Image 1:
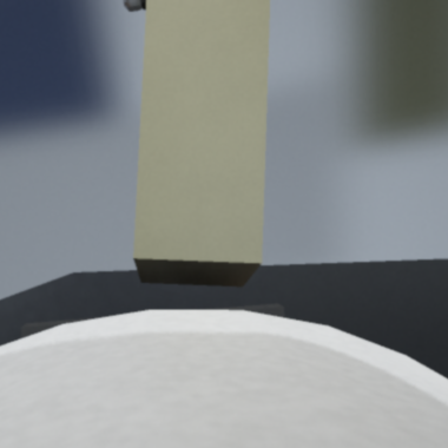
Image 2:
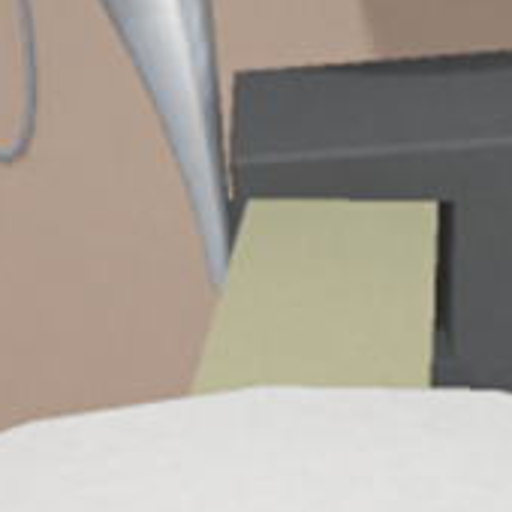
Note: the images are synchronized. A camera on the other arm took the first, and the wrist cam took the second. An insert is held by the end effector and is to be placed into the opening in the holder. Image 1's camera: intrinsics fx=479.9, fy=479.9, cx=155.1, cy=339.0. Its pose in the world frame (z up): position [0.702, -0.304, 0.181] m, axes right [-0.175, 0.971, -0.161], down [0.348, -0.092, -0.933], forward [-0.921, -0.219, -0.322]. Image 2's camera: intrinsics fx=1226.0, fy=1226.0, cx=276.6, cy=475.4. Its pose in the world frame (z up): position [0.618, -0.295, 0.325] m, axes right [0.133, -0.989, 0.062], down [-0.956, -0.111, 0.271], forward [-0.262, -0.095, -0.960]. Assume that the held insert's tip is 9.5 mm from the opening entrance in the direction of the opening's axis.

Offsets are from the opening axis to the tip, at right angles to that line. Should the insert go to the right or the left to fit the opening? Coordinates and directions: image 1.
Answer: It should go to the left.

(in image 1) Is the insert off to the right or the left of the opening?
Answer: It's off to the right.

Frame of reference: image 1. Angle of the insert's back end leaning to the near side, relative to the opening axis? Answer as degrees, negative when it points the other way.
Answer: -1

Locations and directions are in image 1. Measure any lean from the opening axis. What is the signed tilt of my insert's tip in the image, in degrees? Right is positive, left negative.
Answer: -7°

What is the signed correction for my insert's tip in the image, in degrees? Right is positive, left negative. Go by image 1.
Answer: 7°

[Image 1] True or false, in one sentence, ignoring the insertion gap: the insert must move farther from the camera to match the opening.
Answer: True, it must move farther from the camera.

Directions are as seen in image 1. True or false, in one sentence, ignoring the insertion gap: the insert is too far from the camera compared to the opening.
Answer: False, it is not too far from the camera.

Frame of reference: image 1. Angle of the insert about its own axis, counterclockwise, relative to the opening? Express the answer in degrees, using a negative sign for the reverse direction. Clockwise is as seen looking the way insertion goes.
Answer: -2
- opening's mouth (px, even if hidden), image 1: (183, 322)
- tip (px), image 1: (194, 274)
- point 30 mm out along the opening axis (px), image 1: (172, 194)
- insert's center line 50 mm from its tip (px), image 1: (203, 52)
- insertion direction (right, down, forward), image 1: [0.08, 0.99, -0.07]
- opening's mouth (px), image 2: (361, 291)
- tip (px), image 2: (343, 283)
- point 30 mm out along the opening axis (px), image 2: (375, 414)
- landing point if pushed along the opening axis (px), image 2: (340, 249)
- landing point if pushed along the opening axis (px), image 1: (197, 318)

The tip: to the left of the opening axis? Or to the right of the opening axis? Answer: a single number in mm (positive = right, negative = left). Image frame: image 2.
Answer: -2
